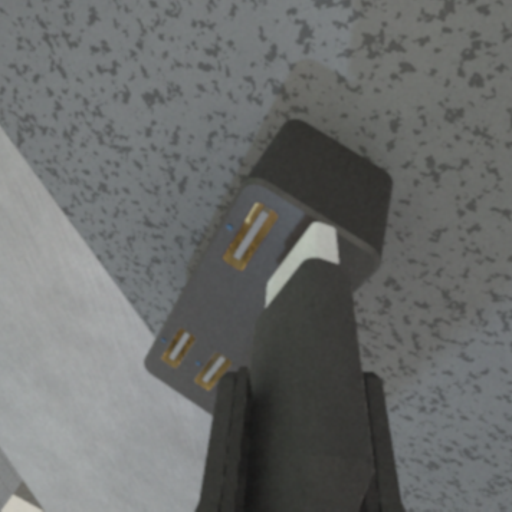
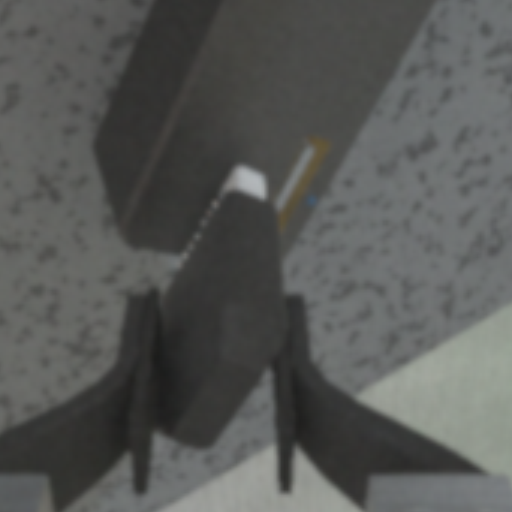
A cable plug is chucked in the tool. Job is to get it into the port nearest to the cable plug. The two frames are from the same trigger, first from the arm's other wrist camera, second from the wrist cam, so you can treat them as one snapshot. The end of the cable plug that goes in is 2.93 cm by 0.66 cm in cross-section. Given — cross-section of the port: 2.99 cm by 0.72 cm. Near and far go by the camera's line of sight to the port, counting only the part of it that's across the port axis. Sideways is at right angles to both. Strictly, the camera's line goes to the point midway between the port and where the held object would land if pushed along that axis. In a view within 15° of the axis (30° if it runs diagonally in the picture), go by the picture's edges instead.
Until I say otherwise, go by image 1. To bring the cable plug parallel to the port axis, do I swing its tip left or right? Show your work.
Tip at (299, 257)
30 mm back along its center line: (299, 392)
If it were straight, that would be at (253, 377)
The difference has a component of 48.9 px right
At about 5.2 px/mm, that's 48.9 / 5.2 = 9.4 mm
Its rear end leans asin(9.4 / 30) = 18° that way, so its tip points left
=> Right
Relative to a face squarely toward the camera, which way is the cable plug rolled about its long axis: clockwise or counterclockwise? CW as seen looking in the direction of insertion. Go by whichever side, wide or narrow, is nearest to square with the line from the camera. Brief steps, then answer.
Across its tip, its midline runs from (288, 254) to (310, 261)
Square to the camera, that would run from (287, 257) to (312, 257)
So it's rolled about 27° clockwise
=> Clockwise
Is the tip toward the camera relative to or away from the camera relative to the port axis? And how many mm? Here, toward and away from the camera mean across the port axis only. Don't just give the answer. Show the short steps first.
Image 1: tip at (299, 257), port at (248, 238)
Image 2: tip at (220, 224), port at (287, 194)
Let g be the gap along the axis, d the offset away from image 1's camera, and s the offset to the right in image 1
s ≈ 14.8 mm
In image 1 it looks -2.4 mm out along the axis: 0.79 g + 0.61 d - 0.05 s = -2.4
In image 2 it looks -2.2 mm out along the axis: 0.68 g - 0.51 d - 0.53 s = -2.2
Solving: g = 3.2 mm, d = -6.8 mm
=> Toward, 6.8 mm
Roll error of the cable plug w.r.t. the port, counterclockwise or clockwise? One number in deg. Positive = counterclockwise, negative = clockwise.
-1
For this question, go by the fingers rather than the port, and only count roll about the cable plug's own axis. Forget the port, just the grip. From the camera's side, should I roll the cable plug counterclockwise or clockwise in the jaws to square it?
counterclockwise
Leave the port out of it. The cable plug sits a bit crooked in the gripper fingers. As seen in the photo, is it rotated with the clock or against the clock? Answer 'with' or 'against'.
with
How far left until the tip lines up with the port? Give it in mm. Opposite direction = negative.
+14.8
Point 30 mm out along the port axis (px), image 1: (191, 341)
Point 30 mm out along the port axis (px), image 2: (344, 286)
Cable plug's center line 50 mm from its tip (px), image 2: (215, 407)
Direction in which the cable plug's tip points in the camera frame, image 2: [0.00, -0.49, 0.87]
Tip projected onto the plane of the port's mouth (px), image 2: (215, 215)
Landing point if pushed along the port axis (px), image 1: (303, 248)
